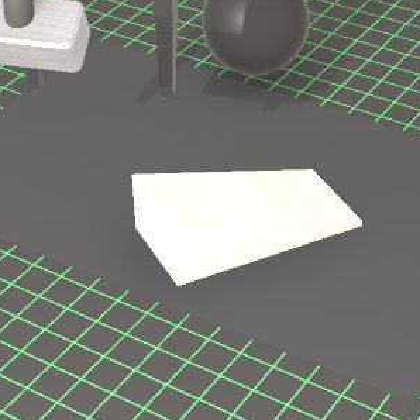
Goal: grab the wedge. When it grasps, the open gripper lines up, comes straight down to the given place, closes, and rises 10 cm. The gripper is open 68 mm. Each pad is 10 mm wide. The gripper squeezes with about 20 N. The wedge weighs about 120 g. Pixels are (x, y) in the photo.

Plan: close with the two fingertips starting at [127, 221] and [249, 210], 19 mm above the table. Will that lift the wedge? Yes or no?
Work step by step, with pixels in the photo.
Way in: a finger hits the wedge at [250, 210].
Answer: No
